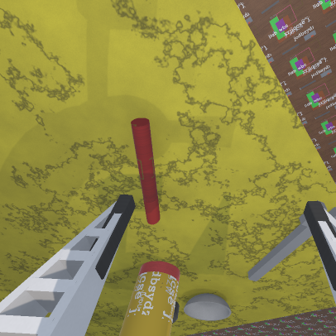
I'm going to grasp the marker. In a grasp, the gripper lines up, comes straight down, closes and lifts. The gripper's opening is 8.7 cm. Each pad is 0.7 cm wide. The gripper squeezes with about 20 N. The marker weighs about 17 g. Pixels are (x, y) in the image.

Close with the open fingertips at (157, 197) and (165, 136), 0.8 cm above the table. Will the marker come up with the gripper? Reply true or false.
false
